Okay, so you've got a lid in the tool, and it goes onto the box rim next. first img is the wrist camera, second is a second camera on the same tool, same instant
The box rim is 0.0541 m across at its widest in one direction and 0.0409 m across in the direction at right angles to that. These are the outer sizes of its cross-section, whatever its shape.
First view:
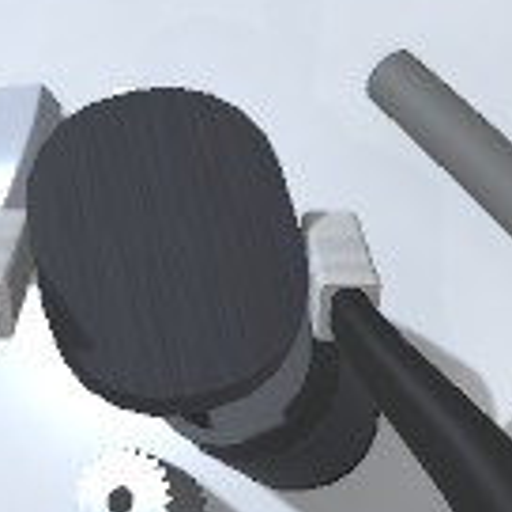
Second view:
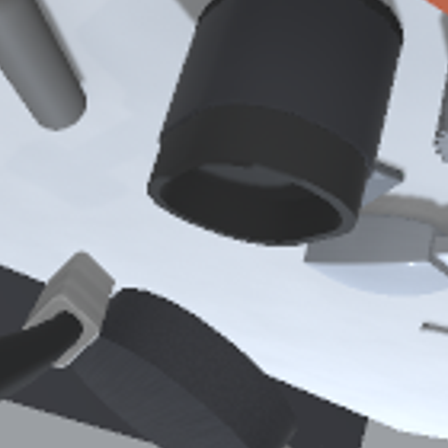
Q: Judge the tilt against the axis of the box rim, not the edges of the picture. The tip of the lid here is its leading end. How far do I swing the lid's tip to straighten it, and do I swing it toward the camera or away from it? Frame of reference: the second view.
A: 12°, toward the camera
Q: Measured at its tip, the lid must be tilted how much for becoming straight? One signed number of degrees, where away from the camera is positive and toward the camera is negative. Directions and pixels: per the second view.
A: -12°
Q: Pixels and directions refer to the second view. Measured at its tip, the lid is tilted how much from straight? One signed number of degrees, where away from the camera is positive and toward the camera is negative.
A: +12°
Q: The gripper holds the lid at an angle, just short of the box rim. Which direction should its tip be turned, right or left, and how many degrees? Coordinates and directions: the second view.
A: Left, 21 degrees
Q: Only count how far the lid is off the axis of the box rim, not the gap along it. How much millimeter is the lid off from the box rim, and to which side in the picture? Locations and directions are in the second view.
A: 1.6 mm to the left
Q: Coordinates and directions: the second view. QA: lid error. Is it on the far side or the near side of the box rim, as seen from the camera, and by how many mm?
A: Near side, 2.9 mm
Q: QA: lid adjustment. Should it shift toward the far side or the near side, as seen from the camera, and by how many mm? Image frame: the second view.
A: Far side, 2.9 mm
